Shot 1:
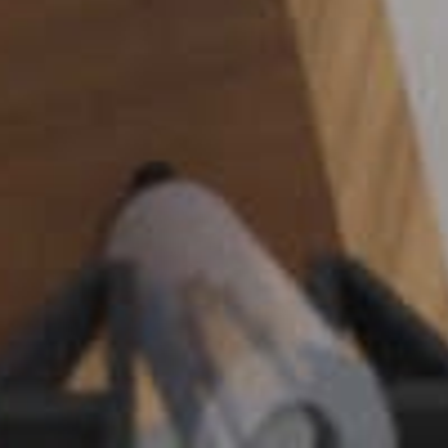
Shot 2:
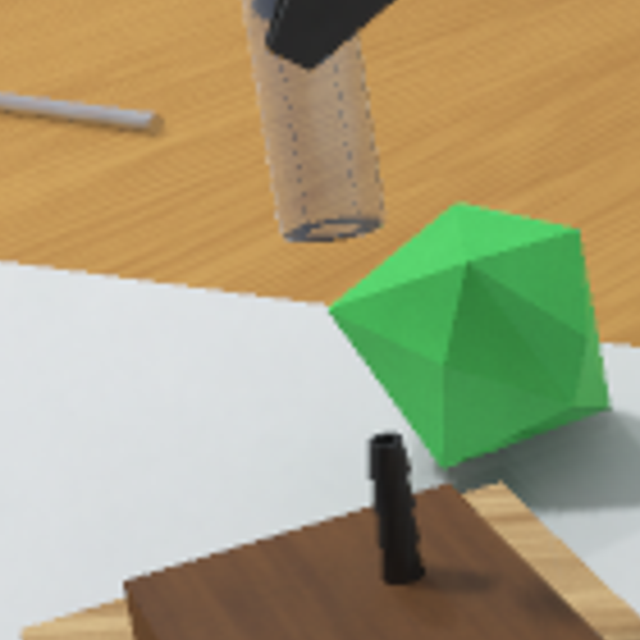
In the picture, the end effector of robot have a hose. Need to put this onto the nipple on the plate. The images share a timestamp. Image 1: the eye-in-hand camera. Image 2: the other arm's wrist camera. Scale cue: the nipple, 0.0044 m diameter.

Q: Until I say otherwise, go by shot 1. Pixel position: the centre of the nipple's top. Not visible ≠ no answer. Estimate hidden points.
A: (154,220)

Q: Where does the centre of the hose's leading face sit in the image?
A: (174,256)

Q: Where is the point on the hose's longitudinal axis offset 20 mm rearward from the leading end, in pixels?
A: (218,327)

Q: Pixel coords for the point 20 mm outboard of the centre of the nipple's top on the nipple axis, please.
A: (153,278)

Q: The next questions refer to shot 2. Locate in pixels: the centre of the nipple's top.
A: (384,440)

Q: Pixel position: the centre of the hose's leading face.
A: (334,229)

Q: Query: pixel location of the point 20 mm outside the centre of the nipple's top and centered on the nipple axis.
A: (359,251)

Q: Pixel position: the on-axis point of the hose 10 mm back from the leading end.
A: (317,126)

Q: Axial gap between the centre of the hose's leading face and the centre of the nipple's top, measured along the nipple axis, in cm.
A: 2.2 cm

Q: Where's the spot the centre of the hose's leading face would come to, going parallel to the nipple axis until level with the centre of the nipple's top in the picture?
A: (363,436)

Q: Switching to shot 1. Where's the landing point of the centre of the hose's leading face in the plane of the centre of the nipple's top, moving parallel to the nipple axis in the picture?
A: (173,195)

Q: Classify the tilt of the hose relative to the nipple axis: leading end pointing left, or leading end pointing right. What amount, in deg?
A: left, 7.3 degrees

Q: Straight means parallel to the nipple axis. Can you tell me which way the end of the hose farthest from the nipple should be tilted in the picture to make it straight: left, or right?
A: Left

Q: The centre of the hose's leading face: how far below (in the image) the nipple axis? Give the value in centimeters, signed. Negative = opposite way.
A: -0.2

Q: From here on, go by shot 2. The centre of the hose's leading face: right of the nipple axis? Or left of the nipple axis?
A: left

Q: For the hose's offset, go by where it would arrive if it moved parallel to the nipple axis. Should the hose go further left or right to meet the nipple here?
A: right
